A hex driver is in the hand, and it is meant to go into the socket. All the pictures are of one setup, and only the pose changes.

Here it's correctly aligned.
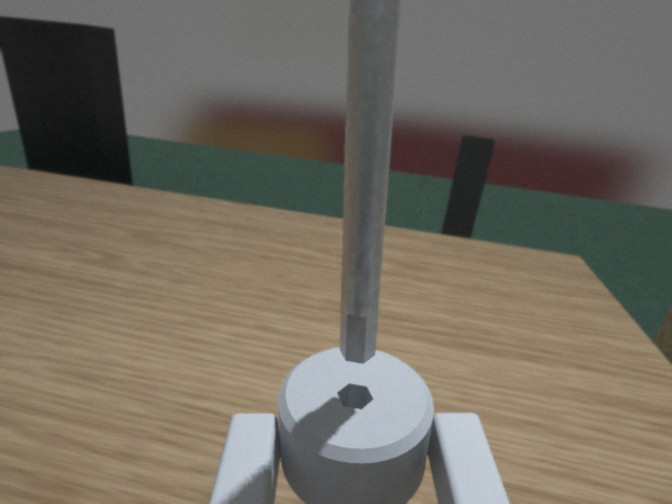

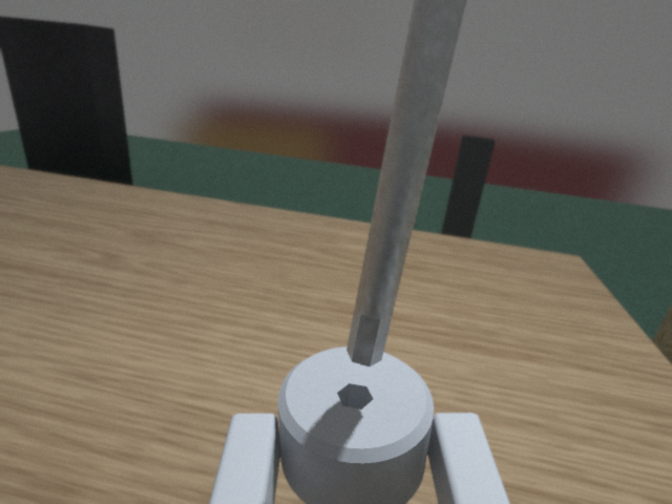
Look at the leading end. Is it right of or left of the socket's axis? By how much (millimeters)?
Right, 1.1 mm

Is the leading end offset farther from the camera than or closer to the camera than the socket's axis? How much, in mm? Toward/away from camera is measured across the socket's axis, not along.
Closer, 0.8 mm

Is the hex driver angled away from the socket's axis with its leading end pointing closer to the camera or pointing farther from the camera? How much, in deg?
Closer, 2 degrees
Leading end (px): (363, 356)

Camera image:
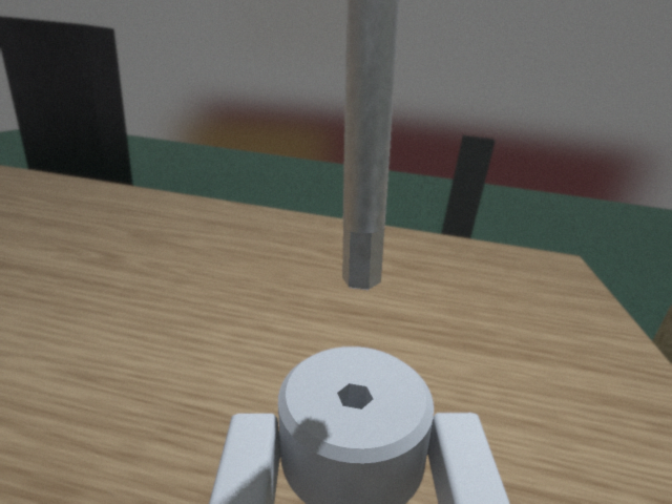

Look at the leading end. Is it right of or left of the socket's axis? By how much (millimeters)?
Right, 0.1 mm

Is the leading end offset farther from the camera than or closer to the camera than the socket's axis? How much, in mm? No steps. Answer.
0.0 mm

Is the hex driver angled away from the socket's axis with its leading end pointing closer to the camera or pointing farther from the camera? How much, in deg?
0 degrees
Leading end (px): (361, 282)

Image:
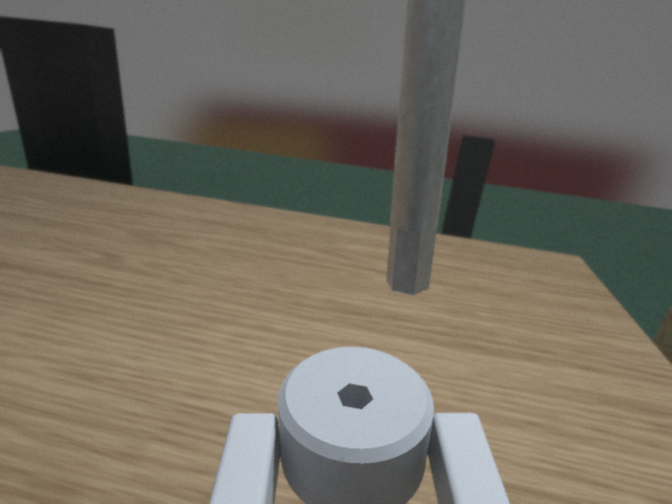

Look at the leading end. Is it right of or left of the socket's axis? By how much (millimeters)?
Right, 7.3 mm

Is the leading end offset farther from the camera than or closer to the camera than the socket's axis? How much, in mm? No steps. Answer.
Closer, 5.1 mm

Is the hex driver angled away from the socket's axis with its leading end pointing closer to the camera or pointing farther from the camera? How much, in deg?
0 degrees
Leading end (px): (407, 286)

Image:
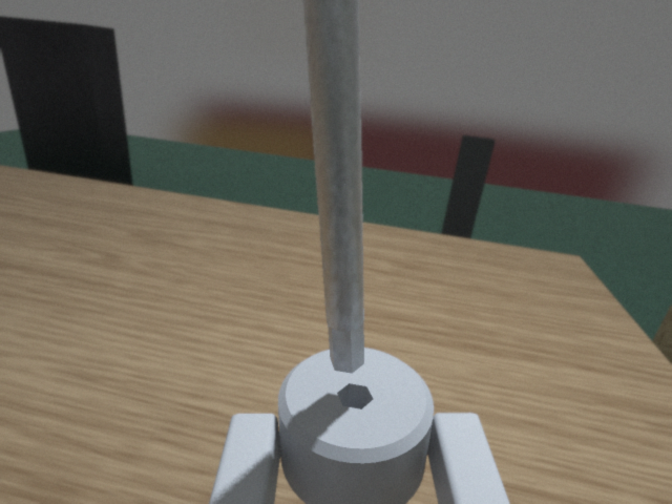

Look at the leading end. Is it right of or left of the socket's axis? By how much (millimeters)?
Left, 1.8 mm

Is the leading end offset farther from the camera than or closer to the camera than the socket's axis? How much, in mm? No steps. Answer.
Farther, 0.2 mm

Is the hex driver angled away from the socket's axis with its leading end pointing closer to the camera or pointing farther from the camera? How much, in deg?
Farther, 5 degrees
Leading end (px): (347, 362)

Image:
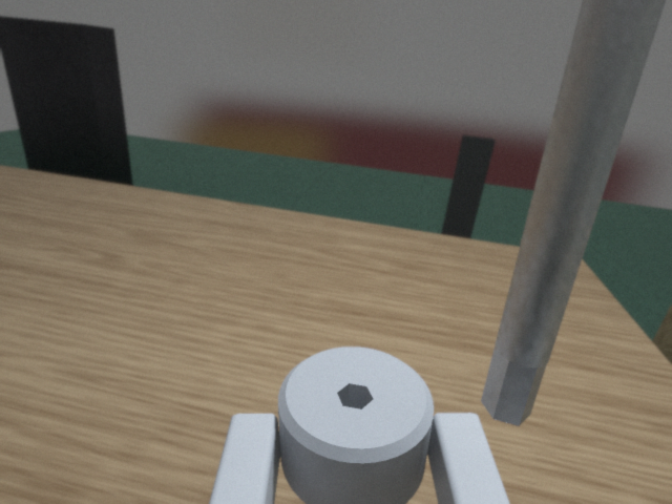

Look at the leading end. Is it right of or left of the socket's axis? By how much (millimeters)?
Right, 23.5 mm

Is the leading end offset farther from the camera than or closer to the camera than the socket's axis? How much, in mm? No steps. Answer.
Closer, 10.8 mm

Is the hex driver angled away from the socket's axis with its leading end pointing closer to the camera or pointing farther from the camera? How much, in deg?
Closer, 1 degree
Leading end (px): (504, 409)

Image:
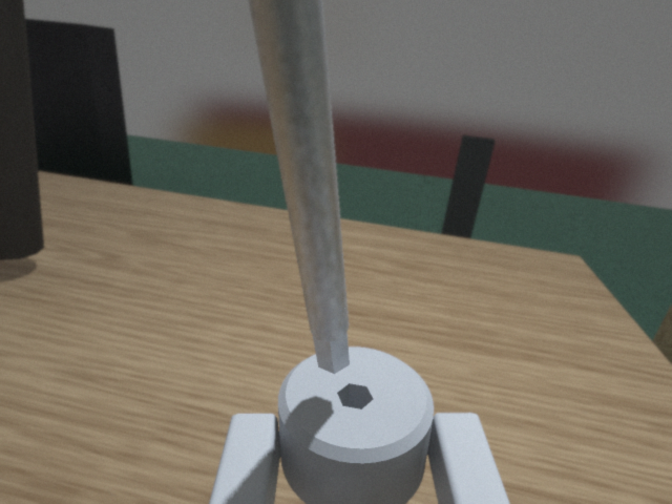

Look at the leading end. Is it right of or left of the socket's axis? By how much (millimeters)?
Left, 4.2 mm

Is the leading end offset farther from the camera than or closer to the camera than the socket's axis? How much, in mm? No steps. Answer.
0.0 mm

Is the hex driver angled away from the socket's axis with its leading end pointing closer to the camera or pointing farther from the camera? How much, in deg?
Farther, 18 degrees
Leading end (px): (333, 359)

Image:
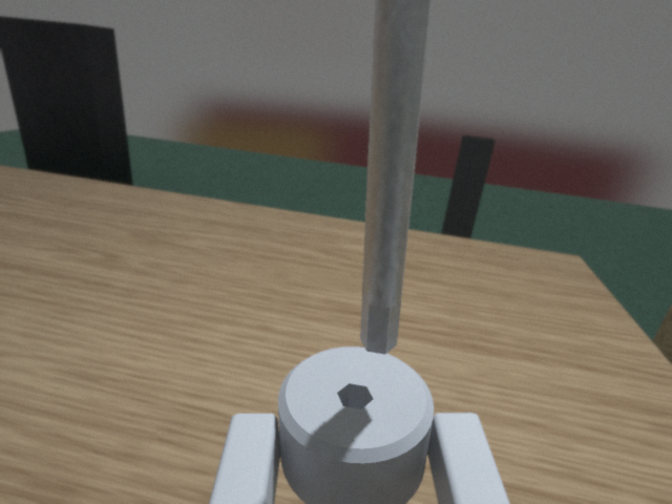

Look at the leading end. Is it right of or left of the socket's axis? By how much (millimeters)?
Right, 3.6 mm

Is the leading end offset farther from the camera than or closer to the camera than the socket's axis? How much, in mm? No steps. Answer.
Closer, 0.3 mm

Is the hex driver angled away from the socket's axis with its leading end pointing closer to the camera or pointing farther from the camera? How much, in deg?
Farther, 4 degrees
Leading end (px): (378, 343)
